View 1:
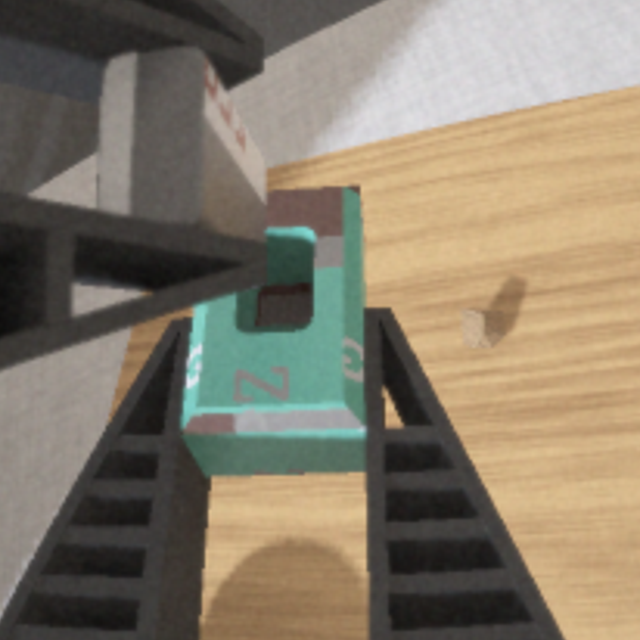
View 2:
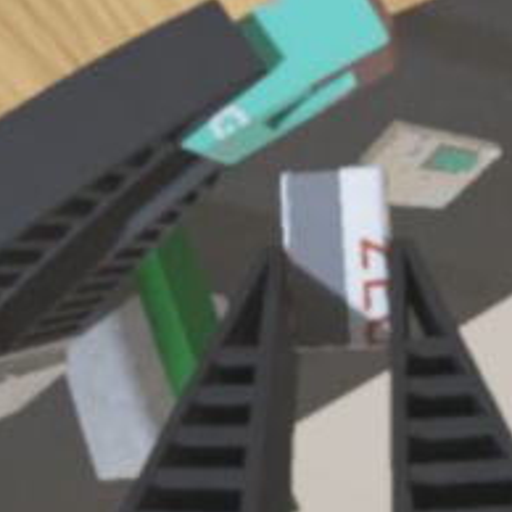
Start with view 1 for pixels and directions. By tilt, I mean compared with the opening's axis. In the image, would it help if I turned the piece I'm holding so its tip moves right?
No
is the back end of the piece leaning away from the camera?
no
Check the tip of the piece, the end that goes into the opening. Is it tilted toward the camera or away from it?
Away from it
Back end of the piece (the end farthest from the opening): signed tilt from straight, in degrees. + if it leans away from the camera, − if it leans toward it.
-24.8°
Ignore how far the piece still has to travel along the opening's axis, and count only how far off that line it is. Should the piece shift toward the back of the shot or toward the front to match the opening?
Toward the back
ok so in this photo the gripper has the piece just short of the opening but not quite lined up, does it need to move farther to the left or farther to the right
farther to the right
